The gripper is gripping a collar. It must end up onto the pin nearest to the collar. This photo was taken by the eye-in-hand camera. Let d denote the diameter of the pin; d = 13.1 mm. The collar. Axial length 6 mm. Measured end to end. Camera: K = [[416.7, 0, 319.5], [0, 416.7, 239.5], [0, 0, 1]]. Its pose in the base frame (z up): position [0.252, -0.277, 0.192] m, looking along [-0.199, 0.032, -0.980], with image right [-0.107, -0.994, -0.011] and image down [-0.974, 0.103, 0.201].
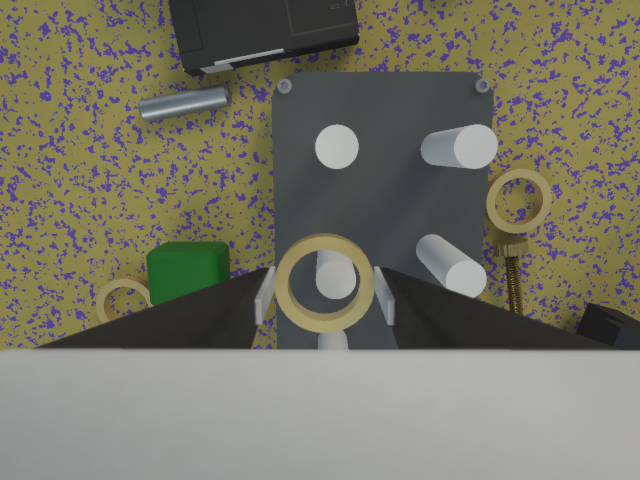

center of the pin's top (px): (335, 279)
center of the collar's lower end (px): (324, 280)
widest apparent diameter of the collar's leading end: 96 px
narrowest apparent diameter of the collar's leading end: 92 px
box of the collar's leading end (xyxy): [277, 233, 372, 324]
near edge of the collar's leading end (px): (322, 233)
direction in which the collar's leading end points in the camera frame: [0.01, -0.19, 0.98]
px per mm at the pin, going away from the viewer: 3.0
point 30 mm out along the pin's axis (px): (339, 314)
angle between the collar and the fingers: 0°
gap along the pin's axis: 9.5 mm
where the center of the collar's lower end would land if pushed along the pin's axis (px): (324, 271)

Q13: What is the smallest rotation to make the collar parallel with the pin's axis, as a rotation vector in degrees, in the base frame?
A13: [0, 0, 0]

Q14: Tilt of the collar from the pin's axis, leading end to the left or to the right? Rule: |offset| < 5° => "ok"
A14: ok

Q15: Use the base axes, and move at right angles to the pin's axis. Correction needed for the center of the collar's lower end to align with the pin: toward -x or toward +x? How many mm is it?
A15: 3.2 mm -x

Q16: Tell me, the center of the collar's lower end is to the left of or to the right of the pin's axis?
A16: left

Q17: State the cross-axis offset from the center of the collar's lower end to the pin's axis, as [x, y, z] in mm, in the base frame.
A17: [-3.2, -3.3, 0.0]

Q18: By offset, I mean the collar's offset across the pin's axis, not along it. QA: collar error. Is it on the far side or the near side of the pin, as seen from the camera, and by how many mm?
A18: Near side, 3.0 mm

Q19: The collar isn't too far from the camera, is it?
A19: No, it isn't.

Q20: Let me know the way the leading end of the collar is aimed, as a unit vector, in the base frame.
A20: [-0.01, 0.00, -1.00]
